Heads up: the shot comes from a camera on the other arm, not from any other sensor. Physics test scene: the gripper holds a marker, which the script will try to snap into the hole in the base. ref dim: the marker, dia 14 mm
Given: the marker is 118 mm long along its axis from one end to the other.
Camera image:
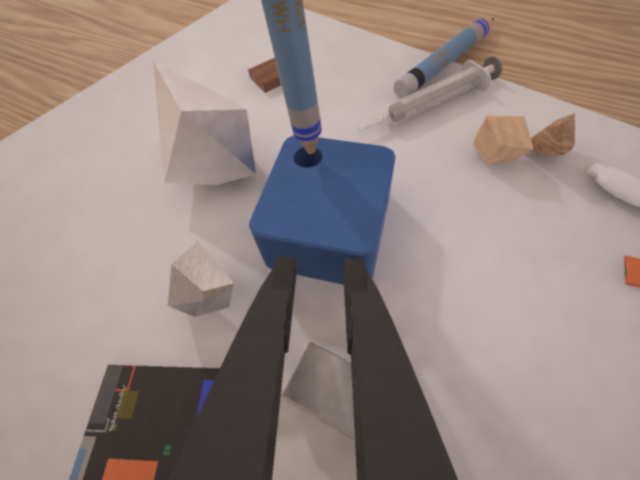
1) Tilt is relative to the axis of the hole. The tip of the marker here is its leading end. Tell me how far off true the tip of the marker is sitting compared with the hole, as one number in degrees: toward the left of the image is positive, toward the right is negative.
-3°

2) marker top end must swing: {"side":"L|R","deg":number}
{"side":"R","deg":3}

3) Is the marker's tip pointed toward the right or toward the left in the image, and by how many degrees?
Toward the right, 3°

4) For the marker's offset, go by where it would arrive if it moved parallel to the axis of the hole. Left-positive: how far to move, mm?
2.3 mm

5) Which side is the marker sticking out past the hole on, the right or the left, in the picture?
right
